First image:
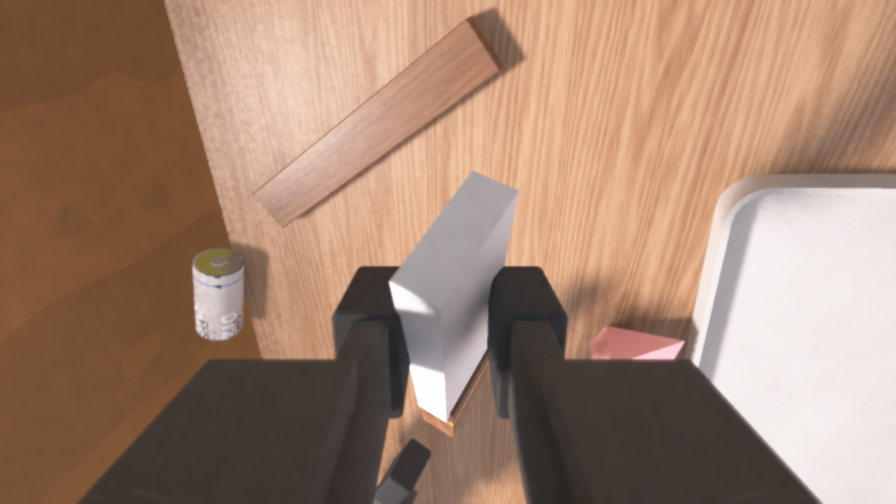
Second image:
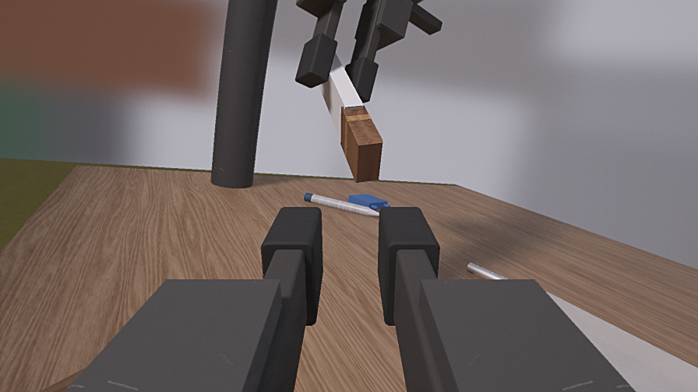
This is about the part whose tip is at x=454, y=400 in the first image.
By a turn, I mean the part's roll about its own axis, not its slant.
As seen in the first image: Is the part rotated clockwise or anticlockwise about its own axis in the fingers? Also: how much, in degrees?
clockwise, 31 degrees
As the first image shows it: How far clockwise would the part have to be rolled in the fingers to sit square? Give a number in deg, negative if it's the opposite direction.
-31
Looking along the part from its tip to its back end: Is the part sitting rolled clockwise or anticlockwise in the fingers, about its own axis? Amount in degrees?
anticlockwise, 31 degrees
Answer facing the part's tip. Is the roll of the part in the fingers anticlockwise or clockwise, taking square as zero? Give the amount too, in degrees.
anticlockwise, 31 degrees
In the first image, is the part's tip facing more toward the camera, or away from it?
away
